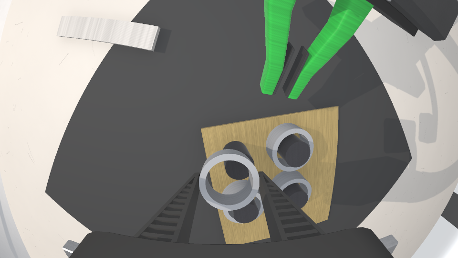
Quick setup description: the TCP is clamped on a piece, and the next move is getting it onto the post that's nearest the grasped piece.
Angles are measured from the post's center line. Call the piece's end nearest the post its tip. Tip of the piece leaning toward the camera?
No
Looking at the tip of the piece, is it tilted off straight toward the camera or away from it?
Away
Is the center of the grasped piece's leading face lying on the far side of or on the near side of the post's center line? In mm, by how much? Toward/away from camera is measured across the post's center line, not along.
Far side, 0.7 mm
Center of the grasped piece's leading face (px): (228,175)
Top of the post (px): (240,167)
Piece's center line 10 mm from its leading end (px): (228,179)
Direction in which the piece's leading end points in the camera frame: [-0.05, -0.05, 1.00]
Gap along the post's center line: 5.3 mm
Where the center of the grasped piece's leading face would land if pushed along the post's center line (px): (227,171)
